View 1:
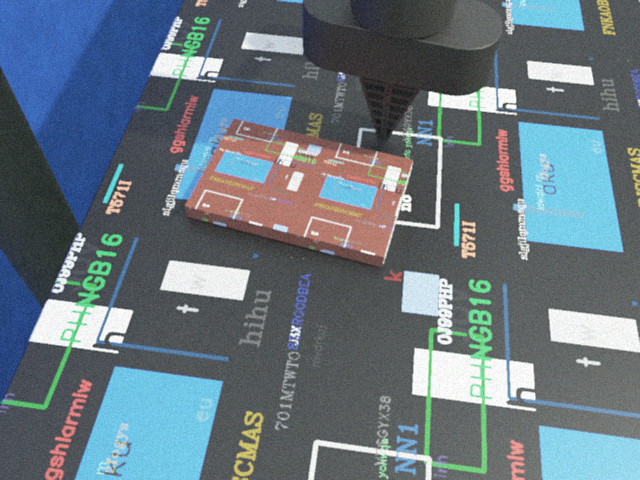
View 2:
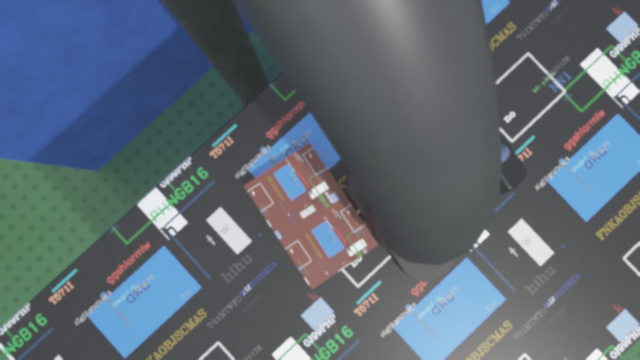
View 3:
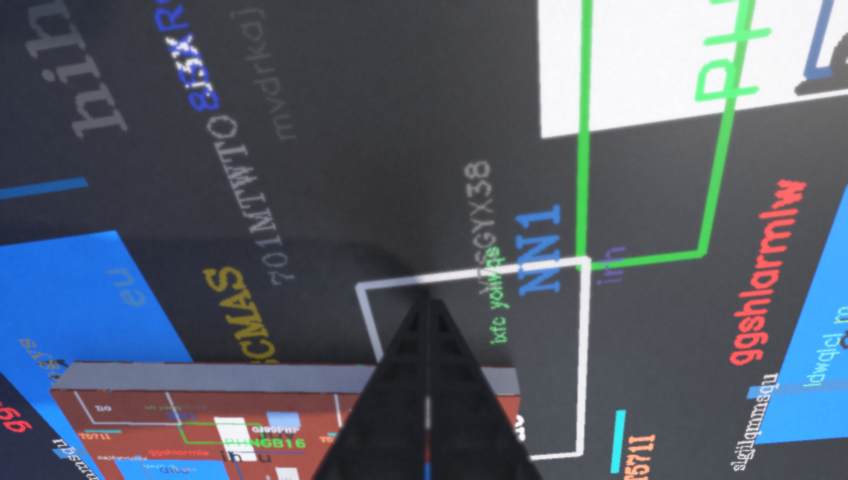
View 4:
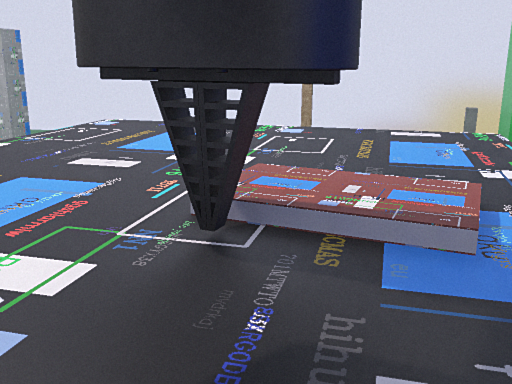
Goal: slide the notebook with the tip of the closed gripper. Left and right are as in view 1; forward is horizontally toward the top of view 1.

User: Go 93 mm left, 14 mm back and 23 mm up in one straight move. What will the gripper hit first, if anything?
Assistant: Nothing
